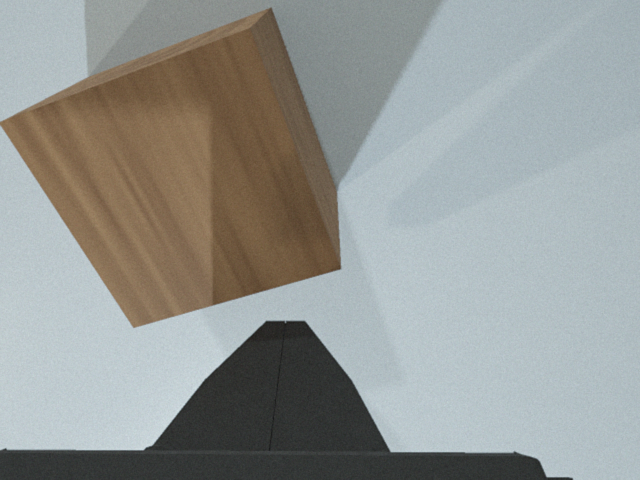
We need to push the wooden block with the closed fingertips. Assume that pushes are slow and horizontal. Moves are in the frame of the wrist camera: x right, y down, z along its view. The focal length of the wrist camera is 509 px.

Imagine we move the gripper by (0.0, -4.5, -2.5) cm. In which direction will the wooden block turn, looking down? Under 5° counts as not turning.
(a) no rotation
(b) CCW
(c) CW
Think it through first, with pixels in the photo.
The push goes from (286, 328) to (280, 147).
In the photo, it goes mostly up.
The center of mass is at (203, 164).
The push's line passes right of the center of mass.
Pushing up, right of the center of mass, turns it counterclockwise.
Answer: b
